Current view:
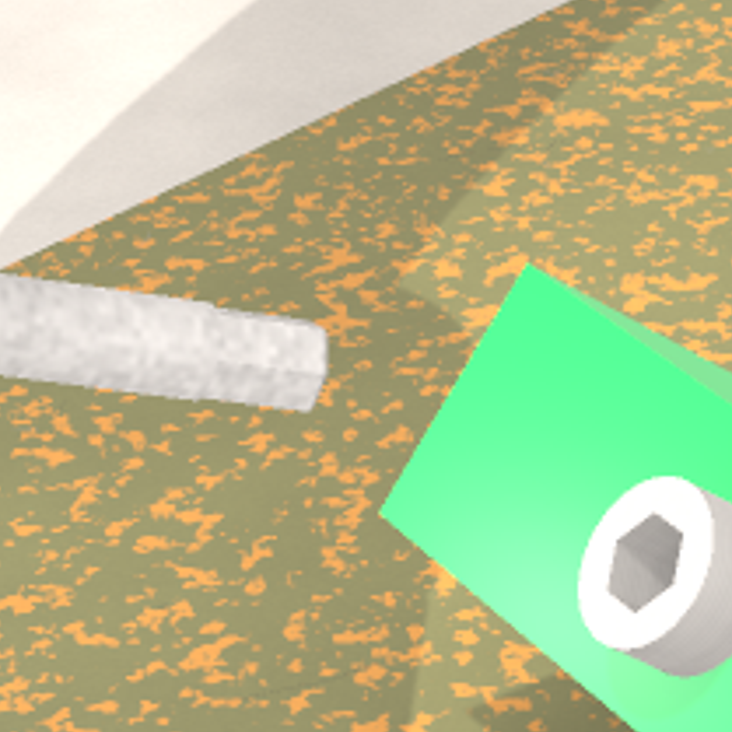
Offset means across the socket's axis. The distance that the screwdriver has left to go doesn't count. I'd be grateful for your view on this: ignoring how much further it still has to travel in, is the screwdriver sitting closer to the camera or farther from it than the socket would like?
farther
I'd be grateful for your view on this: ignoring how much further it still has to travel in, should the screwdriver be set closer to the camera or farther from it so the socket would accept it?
closer
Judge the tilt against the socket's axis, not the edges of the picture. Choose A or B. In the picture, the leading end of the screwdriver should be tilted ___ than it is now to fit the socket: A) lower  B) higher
A
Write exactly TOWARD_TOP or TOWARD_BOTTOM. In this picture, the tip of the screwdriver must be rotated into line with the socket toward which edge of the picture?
TOWARD_BOTTOM
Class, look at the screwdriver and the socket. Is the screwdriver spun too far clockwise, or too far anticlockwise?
anticlockwise
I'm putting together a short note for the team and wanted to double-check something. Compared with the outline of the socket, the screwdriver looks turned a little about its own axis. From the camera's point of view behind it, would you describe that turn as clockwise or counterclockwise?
Counterclockwise
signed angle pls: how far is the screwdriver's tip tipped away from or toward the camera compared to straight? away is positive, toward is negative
-13°
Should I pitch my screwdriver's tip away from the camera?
Yes.
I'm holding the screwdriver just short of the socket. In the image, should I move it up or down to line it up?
down
